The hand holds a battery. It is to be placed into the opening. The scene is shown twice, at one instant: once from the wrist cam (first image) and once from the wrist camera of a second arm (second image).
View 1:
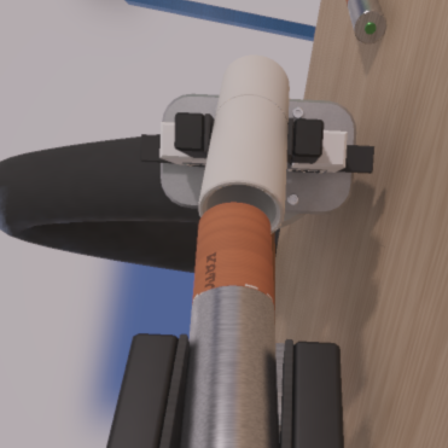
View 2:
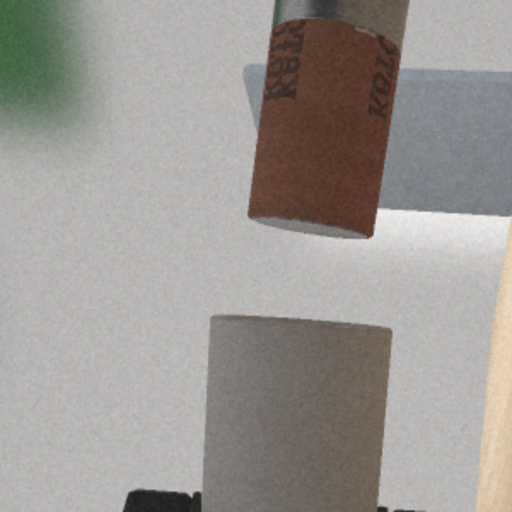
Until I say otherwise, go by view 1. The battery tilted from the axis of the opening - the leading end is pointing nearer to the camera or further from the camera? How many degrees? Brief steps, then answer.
Leading end at (235, 227)
50 mm back along its center line: (231, 419)
If it were straight, that would be at (211, 419)
The difference has a component of 1.4 px nearer to the camera
At about 1.92 px/mm, that's 1.4 / 1.92 = 0.7 mm
Its tail end leans asin(0.7 / 50) = 1° that way, so its leading end points further from the camera
=> Further, 1°

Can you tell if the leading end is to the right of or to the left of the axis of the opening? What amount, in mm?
Left, 1.3 mm

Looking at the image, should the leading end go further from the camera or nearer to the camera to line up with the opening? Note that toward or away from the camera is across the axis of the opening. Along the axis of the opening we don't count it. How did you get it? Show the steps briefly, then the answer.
View 1: leading end at (235, 227), opening at (241, 213)
View 2: leading end at (310, 229), opening at (302, 321)
Let g be the gap along the axis, d the offset away from view 1's camera, and s the offset to the right in view 1
s ≈ -1.3 mm
In view 1 it looks 3.7 mm out along the axis: 0.72 g + 0.69 d = 3.7
In view 2 it looks 13.3 mm out along the axis: 1.0 g - 0.03 d - 0.01 s = 13.3
Solving: g = 13.0 mm, d = -8.2 mm
=> Further

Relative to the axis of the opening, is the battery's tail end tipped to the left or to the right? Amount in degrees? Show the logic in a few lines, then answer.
Leading end at (235, 227)
50 mm back along its center line: (231, 419)
If it were straight, that would be at (211, 419)
The difference has a component of 19.4 px to the right
At about 5.23 px/mm, that's 19.4 / 5.23 = 3.7 mm
Its tail end leans asin(3.7 / 50) = 4° that way, so its leading end points to the left
=> Right, 4°
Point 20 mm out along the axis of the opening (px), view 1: (235, 268)
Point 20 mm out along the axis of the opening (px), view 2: (312, 168)
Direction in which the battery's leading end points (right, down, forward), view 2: [-0.15, 0.98, 0.15]
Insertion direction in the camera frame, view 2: [-0.08, 0.99, 0.15]
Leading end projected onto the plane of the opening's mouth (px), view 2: (304, 319)
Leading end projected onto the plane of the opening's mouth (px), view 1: (239, 191)

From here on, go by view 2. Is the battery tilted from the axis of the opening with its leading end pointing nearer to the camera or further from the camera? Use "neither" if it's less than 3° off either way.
neither
